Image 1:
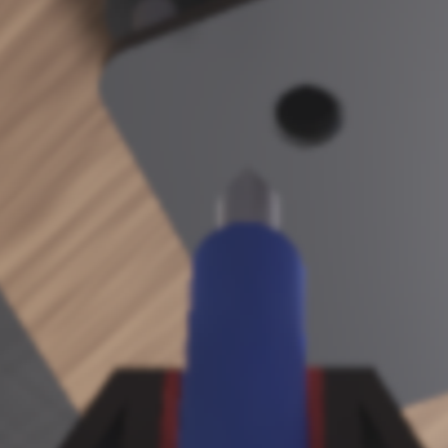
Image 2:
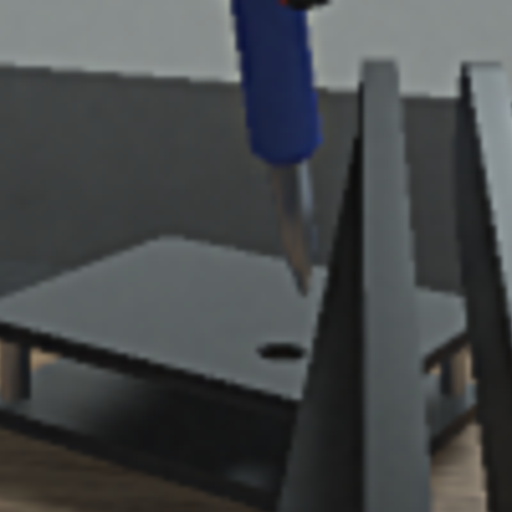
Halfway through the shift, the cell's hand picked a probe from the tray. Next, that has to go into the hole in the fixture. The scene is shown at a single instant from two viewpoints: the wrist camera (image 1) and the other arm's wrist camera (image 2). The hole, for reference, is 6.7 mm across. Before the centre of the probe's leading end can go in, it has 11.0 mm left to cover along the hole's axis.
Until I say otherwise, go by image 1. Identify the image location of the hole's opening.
(306, 115)
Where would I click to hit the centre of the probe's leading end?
(249, 170)
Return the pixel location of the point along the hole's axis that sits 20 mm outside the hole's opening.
(312, 226)
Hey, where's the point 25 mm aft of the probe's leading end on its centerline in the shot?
(246, 277)
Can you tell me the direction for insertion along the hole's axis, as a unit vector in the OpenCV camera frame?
[-0.02, -0.64, 0.77]
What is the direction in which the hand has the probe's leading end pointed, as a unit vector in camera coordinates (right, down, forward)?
[0.00, -0.48, 0.88]
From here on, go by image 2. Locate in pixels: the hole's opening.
(282, 352)
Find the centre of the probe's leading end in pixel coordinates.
(304, 295)
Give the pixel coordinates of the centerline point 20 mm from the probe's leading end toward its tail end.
(289, 171)
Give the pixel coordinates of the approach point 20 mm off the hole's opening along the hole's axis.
(285, 227)
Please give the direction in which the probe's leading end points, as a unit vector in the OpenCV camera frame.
[0.12, 0.92, 0.37]
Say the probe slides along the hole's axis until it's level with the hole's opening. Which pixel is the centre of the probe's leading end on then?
(302, 365)
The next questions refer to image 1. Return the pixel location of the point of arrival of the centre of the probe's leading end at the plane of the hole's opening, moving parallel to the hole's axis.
(247, 111)
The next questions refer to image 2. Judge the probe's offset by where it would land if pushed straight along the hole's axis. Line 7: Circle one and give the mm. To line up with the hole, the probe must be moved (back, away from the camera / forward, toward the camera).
Back, away from the camera, 5 mm
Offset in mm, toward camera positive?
5 mm
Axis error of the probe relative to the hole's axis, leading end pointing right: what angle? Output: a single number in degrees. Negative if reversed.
8
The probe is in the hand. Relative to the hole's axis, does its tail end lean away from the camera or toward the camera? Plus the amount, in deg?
7 degrees toward
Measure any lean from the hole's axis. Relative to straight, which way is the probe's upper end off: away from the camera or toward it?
Its upper end is off toward the camera.
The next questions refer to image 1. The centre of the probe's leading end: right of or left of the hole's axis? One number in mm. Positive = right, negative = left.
-6
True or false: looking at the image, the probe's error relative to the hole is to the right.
False
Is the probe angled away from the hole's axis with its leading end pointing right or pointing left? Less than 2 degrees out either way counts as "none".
none
